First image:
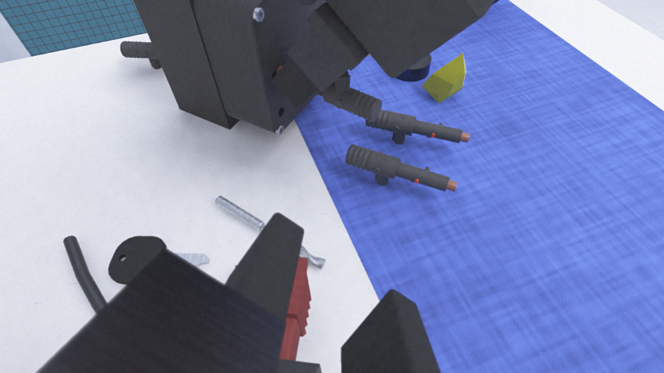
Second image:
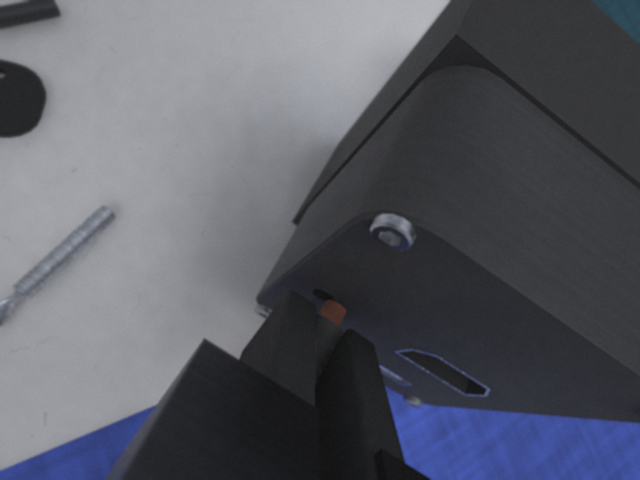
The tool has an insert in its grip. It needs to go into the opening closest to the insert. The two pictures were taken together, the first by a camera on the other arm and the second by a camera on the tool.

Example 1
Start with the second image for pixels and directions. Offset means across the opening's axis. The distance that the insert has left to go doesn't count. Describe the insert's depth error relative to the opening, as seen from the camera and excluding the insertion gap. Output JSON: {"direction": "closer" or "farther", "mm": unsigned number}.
{"direction": "closer", "mm": 1.4}
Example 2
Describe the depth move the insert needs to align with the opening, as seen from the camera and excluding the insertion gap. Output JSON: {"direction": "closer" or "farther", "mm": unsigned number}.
{"direction": "farther", "mm": 1.4}
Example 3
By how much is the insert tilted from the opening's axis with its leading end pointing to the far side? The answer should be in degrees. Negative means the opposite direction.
-2.1
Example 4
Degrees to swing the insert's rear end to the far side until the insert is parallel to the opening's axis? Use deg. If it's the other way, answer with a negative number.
-2.1
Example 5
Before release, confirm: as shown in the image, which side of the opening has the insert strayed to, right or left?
Right
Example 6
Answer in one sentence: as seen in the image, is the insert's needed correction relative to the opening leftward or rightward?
Its needed correction is leftward.
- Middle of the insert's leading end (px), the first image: [279, 70]
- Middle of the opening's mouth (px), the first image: [275, 76]
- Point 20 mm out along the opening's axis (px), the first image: [303, 85]
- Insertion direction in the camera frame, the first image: [-0.87, -0.37, 0.33]
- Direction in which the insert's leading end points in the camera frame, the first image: [-0.85, -0.43, 0.32]
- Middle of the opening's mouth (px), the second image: [323, 296]
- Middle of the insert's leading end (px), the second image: [336, 306]
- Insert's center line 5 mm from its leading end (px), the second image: [326, 323]
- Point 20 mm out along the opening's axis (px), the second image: [286, 370]
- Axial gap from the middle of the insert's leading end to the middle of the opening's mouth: 1.4 mm
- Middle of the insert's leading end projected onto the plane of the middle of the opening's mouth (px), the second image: [338, 301]
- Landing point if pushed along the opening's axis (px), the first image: [277, 69]
